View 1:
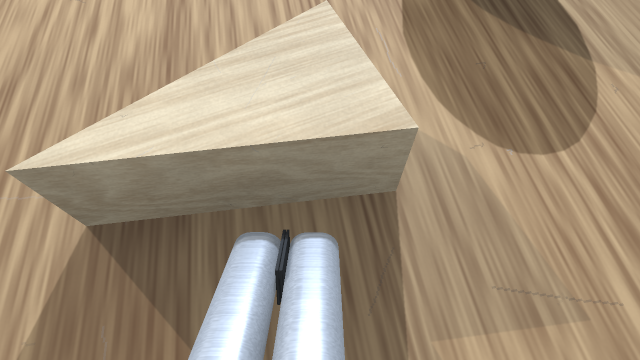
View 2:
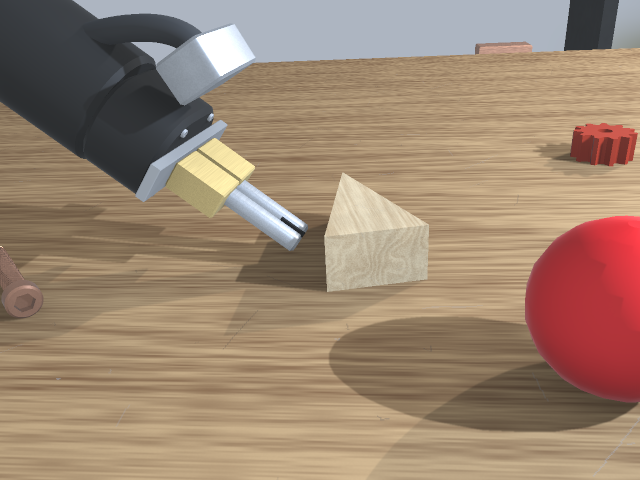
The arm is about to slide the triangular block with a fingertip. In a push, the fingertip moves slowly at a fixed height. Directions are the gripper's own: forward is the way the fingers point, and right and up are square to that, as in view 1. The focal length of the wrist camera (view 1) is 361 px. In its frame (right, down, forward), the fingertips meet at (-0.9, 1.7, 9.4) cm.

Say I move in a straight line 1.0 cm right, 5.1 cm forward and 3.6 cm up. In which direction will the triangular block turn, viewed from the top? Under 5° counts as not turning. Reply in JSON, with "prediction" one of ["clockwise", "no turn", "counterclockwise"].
{"prediction": "counterclockwise"}

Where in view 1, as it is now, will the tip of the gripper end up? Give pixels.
(326, 73)

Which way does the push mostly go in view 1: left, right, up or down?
up

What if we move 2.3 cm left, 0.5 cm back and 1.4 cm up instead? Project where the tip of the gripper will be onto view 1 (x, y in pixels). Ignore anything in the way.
(187, 207)

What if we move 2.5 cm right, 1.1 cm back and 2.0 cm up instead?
(399, 194)
